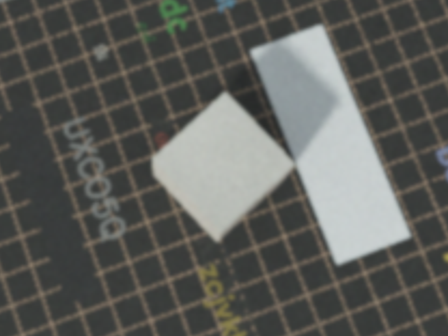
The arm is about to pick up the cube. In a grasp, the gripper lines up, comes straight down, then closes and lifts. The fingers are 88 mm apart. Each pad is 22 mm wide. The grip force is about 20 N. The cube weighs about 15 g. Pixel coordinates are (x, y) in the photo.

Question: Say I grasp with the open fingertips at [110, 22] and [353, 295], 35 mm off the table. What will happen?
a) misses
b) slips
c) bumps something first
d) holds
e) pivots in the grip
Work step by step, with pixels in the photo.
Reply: Way in: clear.
Between the pads: nothing. They close 10 mm short of it.
Answer: a
